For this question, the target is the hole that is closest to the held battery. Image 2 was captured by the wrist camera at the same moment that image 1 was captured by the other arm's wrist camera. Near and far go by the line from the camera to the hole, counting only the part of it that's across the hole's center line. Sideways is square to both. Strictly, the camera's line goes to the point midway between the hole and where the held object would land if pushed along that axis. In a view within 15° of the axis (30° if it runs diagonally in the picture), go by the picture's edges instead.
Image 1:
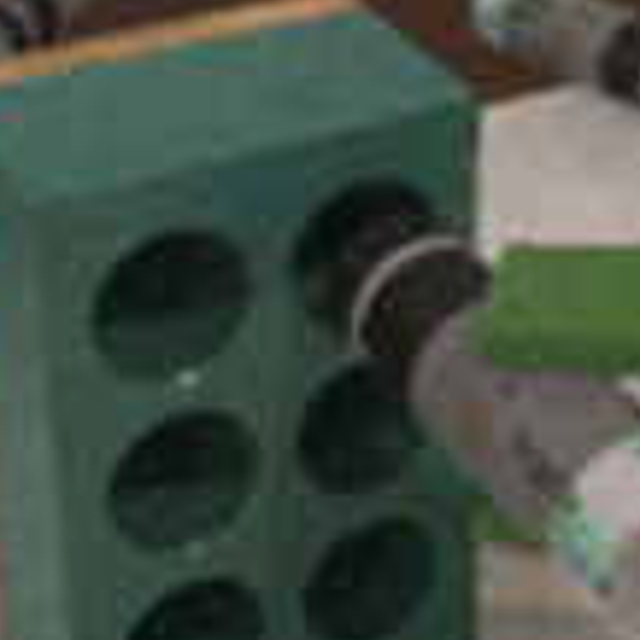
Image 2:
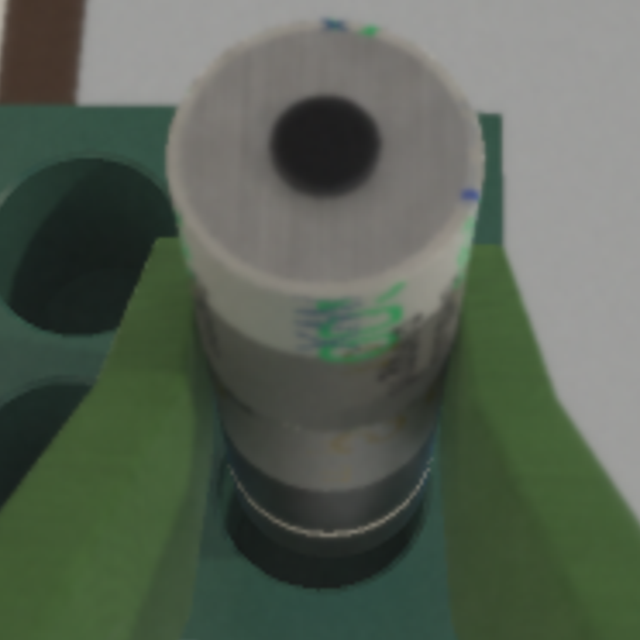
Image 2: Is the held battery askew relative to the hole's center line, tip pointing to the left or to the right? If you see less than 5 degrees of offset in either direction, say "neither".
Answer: neither
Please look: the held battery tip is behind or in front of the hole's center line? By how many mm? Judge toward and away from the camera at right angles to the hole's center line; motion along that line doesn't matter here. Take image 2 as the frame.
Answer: Behind, 0.3 mm
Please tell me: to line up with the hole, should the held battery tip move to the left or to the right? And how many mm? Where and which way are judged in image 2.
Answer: Left, 0.9 mm
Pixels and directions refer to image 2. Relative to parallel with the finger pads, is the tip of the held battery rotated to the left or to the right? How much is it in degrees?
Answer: Right, 1 degree
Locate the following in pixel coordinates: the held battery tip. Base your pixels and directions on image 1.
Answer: (391, 277)
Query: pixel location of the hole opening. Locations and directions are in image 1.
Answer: (367, 256)
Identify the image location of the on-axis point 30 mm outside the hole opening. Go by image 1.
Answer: (472, 359)
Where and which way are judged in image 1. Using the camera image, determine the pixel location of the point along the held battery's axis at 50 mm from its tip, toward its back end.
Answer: (586, 471)
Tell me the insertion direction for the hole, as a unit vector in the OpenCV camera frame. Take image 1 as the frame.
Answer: [-0.46, -0.36, 0.81]
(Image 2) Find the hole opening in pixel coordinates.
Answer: (321, 485)
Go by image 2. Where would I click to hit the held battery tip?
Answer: (329, 462)
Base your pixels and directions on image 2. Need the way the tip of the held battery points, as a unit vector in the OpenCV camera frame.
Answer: [0.02, 0.32, 0.95]
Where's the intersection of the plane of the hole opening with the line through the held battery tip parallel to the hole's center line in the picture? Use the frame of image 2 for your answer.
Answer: (329, 483)
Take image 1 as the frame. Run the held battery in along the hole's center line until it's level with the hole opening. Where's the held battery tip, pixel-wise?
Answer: (365, 251)
